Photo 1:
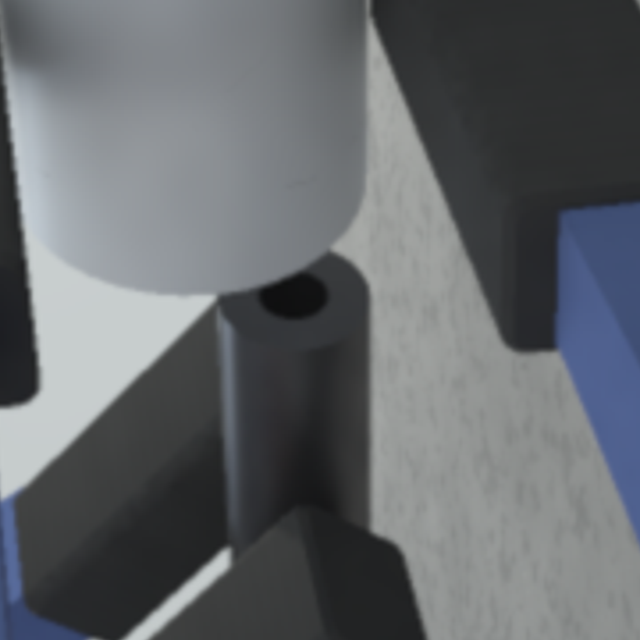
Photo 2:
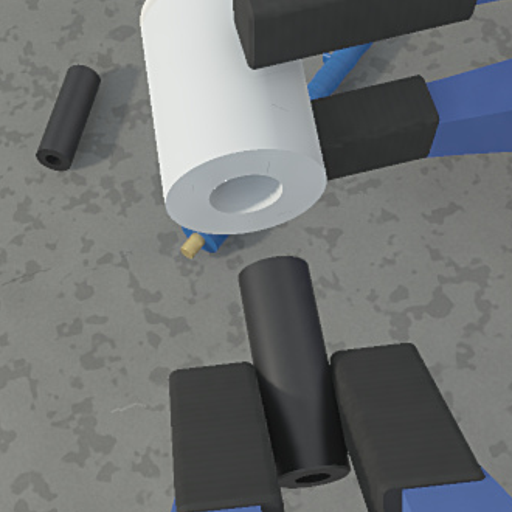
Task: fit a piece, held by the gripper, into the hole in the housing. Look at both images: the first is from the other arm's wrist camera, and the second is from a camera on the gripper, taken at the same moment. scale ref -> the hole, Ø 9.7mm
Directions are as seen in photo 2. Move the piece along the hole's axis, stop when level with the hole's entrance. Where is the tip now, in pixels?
(262, 213)

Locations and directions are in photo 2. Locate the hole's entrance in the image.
(245, 194)

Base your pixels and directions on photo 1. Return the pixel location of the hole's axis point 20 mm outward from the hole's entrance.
(201, 401)

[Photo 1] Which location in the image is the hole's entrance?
(188, 171)

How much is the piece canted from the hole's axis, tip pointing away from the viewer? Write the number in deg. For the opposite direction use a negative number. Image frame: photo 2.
0

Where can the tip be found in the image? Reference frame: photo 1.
(293, 294)

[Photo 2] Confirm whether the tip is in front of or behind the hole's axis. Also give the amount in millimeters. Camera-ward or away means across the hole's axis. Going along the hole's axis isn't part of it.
behind, 6.0 mm

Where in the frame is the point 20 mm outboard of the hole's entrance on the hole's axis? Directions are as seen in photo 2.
(270, 334)

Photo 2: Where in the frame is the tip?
(273, 272)

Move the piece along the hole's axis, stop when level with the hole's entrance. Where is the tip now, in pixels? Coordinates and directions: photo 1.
(290, 185)

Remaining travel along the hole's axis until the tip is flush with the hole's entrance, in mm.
9.0 mm

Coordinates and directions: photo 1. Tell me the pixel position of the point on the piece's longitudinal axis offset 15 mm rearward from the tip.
(297, 462)

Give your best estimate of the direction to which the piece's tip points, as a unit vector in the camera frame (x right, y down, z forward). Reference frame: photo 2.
[-0.13, -0.91, 0.40]

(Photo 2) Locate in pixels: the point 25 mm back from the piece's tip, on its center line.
(308, 454)
